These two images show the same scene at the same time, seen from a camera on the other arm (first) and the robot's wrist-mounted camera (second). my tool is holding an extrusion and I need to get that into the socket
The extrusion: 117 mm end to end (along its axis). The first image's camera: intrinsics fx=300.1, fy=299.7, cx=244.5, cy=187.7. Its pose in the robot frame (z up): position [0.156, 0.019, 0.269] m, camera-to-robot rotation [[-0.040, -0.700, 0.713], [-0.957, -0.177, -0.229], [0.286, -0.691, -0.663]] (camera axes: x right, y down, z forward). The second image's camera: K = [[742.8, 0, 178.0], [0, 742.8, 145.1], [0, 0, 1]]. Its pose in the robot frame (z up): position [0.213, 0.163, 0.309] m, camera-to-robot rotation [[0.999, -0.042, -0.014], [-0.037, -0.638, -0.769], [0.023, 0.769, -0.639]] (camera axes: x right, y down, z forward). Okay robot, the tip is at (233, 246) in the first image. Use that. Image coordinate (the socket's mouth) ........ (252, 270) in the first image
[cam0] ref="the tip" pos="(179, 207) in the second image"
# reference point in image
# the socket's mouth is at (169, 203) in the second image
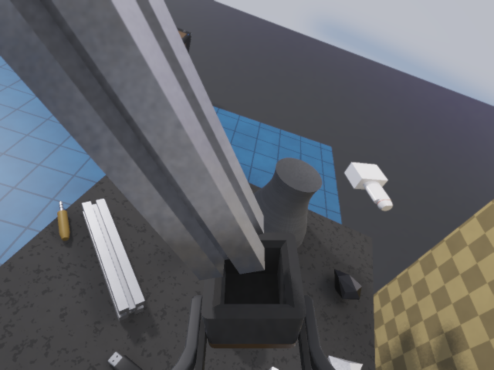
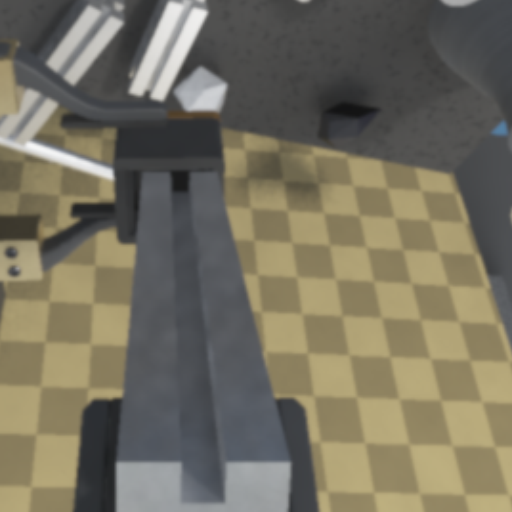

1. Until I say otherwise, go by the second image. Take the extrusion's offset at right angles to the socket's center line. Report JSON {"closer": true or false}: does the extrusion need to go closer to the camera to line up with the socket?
{"closer": false}
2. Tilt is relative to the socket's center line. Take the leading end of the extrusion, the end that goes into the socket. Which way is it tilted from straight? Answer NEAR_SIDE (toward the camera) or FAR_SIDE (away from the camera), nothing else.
FAR_SIDE
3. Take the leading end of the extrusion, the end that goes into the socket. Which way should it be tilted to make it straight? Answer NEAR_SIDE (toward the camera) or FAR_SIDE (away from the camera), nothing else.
NEAR_SIDE
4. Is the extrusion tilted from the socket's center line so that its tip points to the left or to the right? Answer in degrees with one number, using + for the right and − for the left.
-1
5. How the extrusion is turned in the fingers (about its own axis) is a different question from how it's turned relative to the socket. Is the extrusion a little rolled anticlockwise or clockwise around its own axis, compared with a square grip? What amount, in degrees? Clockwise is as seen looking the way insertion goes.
1° clockwise
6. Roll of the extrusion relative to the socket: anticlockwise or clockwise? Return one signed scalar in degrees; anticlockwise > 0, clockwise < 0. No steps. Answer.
-1
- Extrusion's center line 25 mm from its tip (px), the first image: (198, 192)
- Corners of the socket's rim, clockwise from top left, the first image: (223, 244), (281, 244), (287, 301), (219, 301)
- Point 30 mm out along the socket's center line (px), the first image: (254, 210)
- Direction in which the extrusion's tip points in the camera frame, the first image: [0.33, 0.68, 0.65]
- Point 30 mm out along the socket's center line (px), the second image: (169, 276)
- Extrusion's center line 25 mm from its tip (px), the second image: (181, 242)
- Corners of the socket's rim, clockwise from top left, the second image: (132, 174), (205, 173), (204, 230), (134, 230)
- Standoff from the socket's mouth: 9.9 mm
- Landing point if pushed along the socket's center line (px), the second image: (178, 185)
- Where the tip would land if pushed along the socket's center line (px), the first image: (234, 263)
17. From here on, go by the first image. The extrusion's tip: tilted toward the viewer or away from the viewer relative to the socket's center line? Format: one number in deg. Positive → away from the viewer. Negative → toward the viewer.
-1
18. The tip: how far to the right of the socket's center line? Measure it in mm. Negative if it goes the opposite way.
-6.2
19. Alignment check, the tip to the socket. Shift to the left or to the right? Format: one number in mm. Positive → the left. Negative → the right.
-6.2
